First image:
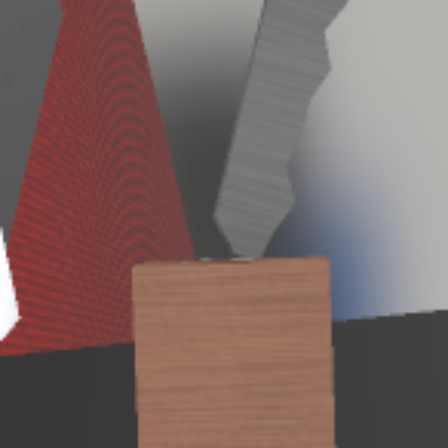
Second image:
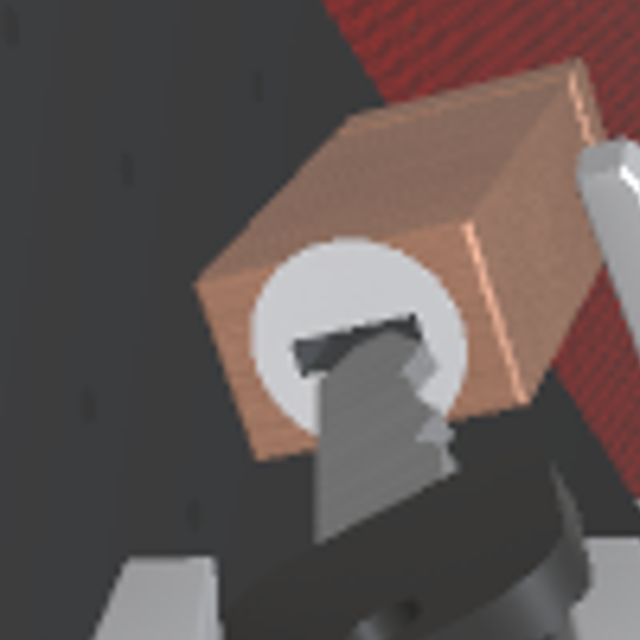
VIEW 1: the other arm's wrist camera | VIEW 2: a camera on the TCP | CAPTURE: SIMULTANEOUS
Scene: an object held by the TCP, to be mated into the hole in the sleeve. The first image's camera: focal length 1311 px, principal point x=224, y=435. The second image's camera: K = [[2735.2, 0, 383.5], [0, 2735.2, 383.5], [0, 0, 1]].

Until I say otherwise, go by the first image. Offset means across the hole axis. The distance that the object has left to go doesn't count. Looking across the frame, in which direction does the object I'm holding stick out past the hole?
To the right.
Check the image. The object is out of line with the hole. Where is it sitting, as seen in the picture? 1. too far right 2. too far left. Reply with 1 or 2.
1
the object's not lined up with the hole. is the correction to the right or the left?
to the left
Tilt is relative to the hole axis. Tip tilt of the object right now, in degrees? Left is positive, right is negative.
+16°
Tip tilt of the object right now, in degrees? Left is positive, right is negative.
+16°
